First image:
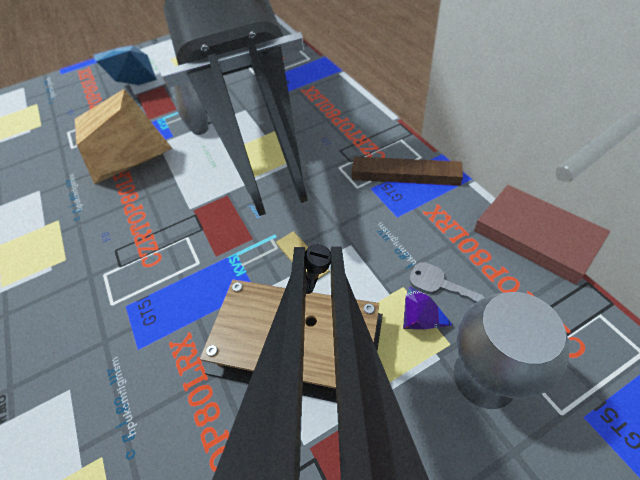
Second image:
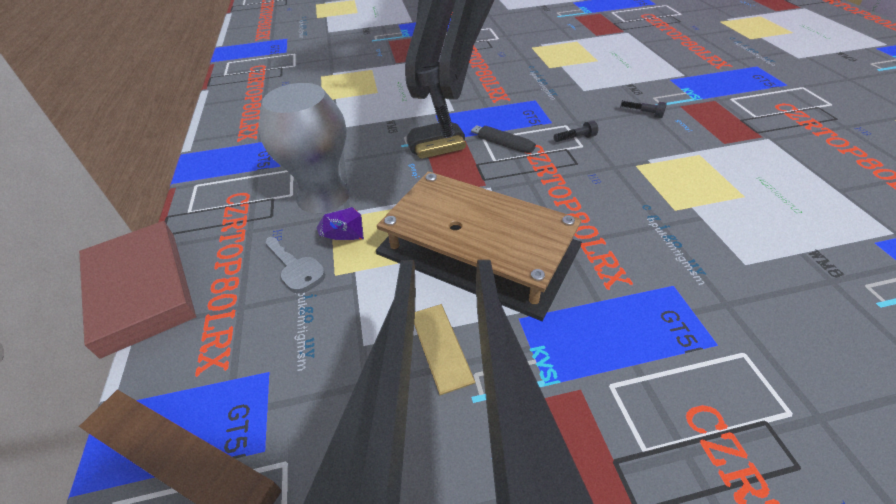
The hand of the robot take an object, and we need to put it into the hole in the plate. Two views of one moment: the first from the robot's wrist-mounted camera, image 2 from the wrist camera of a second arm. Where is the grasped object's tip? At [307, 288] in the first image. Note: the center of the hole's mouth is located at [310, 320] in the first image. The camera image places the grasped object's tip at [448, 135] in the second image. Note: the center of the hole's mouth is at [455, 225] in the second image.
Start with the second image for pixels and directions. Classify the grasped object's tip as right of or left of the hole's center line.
Left

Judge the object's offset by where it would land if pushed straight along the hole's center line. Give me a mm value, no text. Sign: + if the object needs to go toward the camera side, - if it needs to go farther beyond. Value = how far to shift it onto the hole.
8

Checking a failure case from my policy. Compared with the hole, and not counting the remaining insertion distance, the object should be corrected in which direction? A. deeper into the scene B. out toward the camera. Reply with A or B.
B

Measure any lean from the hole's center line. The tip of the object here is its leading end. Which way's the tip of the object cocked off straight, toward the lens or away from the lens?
Toward

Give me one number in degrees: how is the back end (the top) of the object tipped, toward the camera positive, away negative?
-8°

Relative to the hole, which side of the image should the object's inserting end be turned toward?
Left

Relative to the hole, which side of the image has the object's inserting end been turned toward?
Right
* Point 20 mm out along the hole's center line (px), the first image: [307, 304]
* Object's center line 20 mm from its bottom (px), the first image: [314, 268]
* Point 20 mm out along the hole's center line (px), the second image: [454, 195]
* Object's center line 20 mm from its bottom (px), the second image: [436, 93]
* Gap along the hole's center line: 49 mm
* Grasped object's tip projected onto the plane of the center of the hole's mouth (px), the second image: [452, 215]
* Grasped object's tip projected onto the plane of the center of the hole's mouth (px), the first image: [316, 331]
